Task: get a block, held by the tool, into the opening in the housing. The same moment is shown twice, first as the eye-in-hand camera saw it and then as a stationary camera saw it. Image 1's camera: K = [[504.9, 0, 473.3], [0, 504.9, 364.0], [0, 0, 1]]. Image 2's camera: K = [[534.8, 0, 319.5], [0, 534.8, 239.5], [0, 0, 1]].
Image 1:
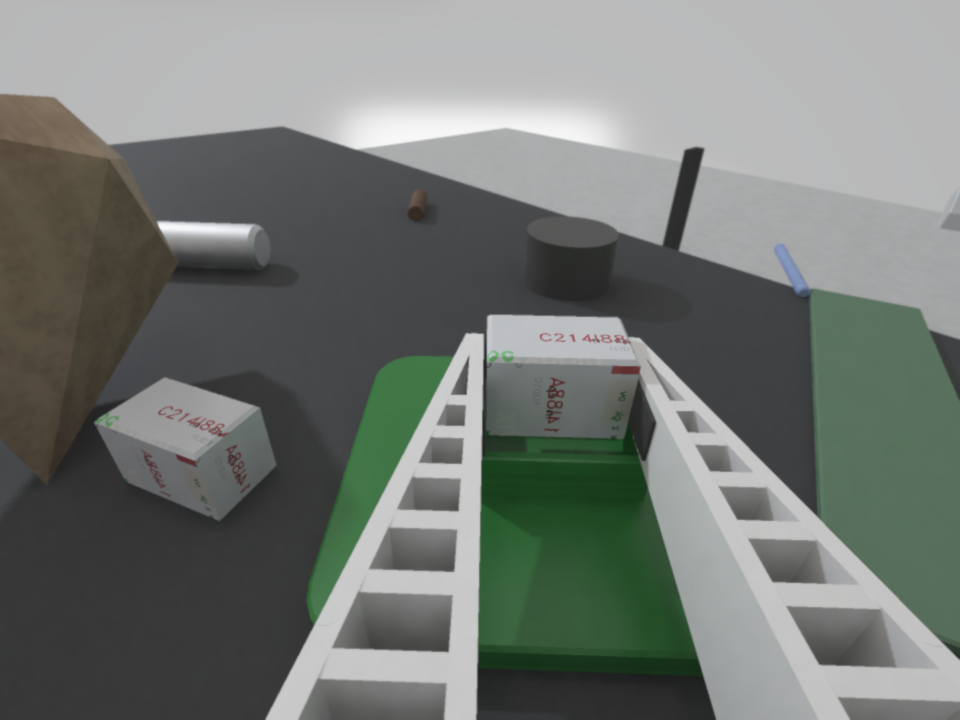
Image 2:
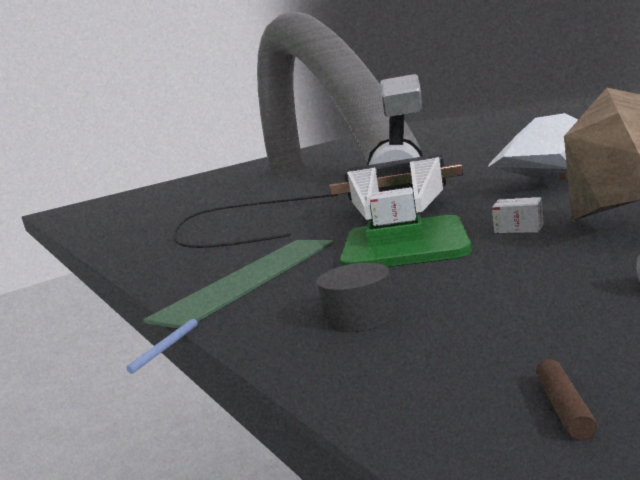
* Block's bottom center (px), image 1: (549, 412)
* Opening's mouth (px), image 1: (555, 418)
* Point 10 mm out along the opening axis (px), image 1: (560, 382)
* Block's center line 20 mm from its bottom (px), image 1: (559, 336)
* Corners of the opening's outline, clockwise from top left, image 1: (482, 386), (619, 389), (642, 455), (480, 451)
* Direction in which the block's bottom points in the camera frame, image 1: [-0.01, 0.83, 0.56]
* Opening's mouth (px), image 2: (393, 222)
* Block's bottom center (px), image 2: (395, 220)
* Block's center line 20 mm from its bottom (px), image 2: (391, 192)
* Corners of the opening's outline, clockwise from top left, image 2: (370, 221), (417, 215), (417, 223), (369, 229)
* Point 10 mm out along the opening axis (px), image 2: (391, 208)
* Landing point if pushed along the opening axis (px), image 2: (395, 222)
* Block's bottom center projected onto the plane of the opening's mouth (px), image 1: (549, 416)
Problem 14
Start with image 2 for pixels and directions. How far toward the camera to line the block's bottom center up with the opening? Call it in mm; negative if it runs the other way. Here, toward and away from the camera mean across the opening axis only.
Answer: -0.5
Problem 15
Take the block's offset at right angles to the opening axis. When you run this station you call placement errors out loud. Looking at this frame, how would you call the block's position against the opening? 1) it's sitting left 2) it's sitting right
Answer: 2
